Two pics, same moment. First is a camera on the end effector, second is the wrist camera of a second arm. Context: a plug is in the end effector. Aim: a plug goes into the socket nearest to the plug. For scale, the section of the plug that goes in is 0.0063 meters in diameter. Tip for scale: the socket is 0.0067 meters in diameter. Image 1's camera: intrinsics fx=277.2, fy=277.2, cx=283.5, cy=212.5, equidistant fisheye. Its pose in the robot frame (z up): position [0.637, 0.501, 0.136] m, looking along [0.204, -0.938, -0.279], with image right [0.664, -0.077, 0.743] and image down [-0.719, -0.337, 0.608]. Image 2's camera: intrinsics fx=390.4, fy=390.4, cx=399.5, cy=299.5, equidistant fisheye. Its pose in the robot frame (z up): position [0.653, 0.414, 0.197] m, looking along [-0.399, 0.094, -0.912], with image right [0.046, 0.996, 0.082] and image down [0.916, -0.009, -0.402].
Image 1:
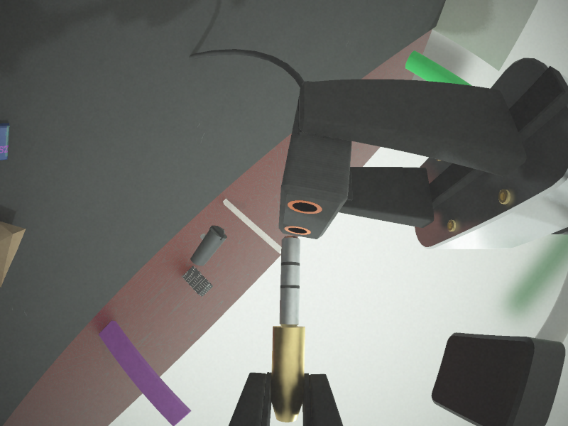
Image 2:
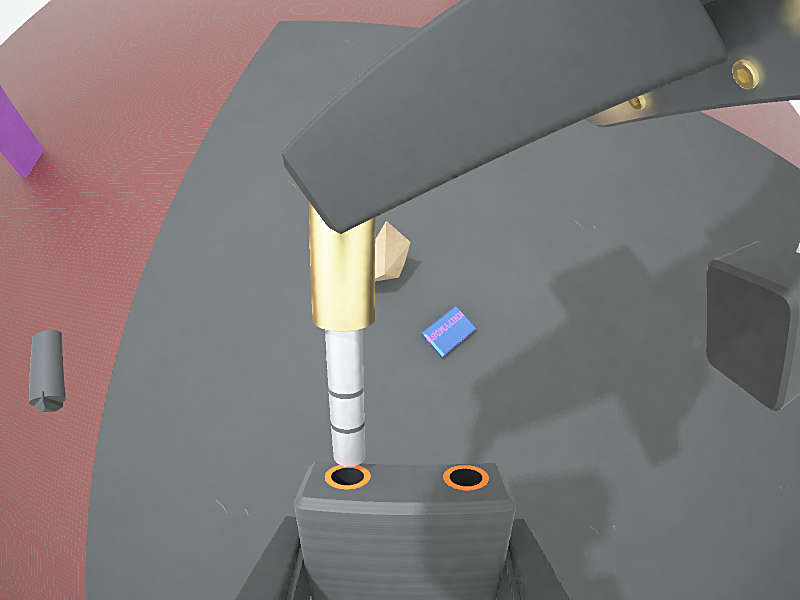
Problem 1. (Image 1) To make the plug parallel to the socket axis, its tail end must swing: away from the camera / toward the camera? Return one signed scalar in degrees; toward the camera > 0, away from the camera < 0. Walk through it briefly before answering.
Tip at [291, 237]
50 mm back along its center line: [287, 385]
If it were straight, that would be at [264, 382]
The difference has a component of 0.6 px toward the camera
At about 0.83 px/mm, that's 0.6 / 0.83 = 0.7 mm
Its tail end leans asin(0.7 / 50) = 1° that way, so its tip points away from the camera
=> -1
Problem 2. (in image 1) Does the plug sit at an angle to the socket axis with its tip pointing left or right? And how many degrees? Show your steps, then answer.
Tip at [291, 237]
50 mm back along its center line: [287, 385]
If it were straight, that would be at [264, 382]
The difference has a component of 22.7 px right
At about 3.11 px/mm, that's 22.7 / 3.11 = 7.3 mm
Its tail end leans asin(7.3 / 50) = 8° that way, so its tip points left
=> Left, 8°
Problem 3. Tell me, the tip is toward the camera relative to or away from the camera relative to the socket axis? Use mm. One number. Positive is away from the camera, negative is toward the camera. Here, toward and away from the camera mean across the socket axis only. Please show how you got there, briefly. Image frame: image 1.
Image 1: tip at [291, 237], socket at [297, 230]
Image 2: tip at [349, 459], socket at [347, 476]
Let g be the gap along the axis, d the offset away from image 1's camera, and s the offset to the right in image 1
s ≈ -1.8 mm
In image 1 it looks 2.6 mm out along the axis: 0.96 g + 0.27 d = 2.6
In image 2 it looks 0.6 mm across the axis (right is positive): -0.99 d - 0.14 s = 0.6
Solving: g = 2.8 mm, d = -0.4 mm
=> -0.4
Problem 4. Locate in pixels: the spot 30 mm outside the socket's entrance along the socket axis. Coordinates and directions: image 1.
[282, 317]
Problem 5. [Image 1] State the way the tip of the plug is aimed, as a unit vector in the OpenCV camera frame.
[0.02, -0.94, 0.34]
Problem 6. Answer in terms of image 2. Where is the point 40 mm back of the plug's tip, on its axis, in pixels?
[342, 260]
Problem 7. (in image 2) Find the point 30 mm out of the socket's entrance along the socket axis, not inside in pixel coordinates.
[341, 330]
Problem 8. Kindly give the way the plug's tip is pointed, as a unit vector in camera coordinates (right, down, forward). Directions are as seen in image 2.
[-0.02, 0.96, 0.29]
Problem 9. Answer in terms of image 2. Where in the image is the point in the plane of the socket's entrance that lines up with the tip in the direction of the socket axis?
[350, 471]
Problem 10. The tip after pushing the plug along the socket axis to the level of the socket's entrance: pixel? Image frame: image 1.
[292, 229]
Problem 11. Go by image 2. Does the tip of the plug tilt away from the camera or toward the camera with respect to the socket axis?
Away
